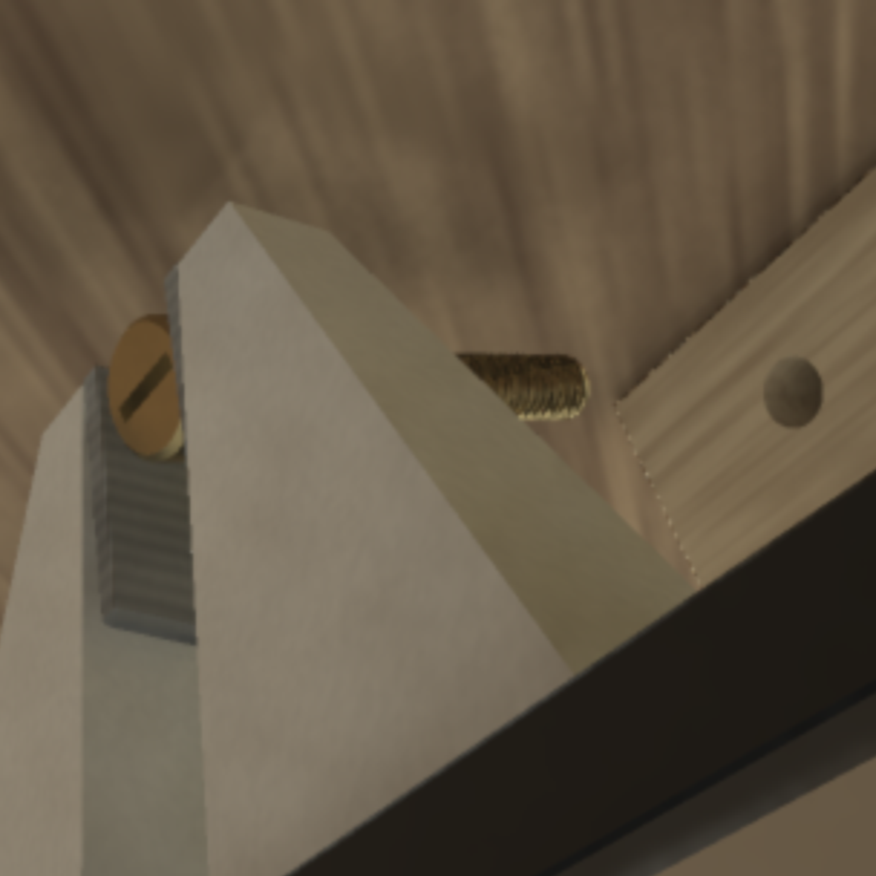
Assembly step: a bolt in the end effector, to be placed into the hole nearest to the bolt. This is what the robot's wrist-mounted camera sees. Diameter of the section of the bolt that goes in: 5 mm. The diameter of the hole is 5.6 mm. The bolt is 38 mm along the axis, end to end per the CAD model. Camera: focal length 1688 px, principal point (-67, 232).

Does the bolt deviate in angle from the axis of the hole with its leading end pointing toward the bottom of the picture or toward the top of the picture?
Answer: up
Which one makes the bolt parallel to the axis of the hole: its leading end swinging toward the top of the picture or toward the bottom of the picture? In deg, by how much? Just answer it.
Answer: down, 3°
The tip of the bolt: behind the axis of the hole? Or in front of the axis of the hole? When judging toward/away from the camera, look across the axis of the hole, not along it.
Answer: behind
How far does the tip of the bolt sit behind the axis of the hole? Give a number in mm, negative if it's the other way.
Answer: 2
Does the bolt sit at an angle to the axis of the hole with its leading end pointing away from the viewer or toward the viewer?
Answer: away
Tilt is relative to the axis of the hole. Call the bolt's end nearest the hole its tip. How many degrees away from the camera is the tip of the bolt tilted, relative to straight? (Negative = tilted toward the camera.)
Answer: 7°
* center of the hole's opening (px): (792, 392)
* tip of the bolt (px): (564, 386)
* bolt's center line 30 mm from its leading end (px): (243, 387)
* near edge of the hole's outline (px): (823, 394)
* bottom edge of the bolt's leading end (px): (564, 419)
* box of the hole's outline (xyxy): [763, 355, 823, 428]
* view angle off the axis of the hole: 42°
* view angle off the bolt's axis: 42°
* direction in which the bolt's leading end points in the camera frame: [0.88, 0.04, 0.47]
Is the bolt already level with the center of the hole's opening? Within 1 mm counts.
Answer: no
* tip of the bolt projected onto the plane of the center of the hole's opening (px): (770, 403)
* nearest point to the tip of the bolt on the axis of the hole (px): (584, 375)
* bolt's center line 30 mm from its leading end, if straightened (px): (212, 359)
